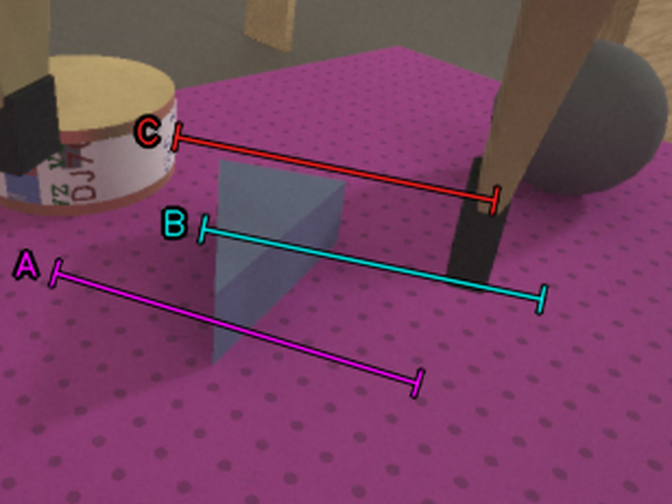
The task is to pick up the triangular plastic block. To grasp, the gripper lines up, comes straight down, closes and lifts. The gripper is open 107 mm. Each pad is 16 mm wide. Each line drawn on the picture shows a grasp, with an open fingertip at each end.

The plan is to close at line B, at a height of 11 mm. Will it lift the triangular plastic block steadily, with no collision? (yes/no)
yes
